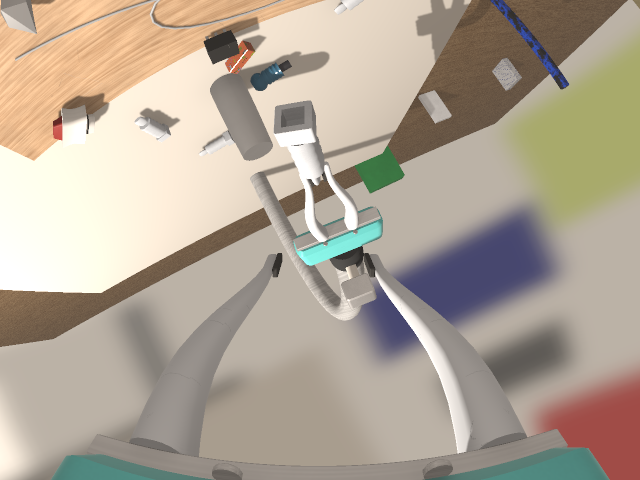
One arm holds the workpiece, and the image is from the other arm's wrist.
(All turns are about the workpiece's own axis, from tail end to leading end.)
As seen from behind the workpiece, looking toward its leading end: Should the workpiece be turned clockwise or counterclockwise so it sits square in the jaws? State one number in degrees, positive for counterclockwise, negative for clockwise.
-18

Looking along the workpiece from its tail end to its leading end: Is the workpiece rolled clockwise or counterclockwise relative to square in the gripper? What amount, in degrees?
18 deg counterclockwise

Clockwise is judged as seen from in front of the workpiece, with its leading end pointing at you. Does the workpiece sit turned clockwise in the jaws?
yes
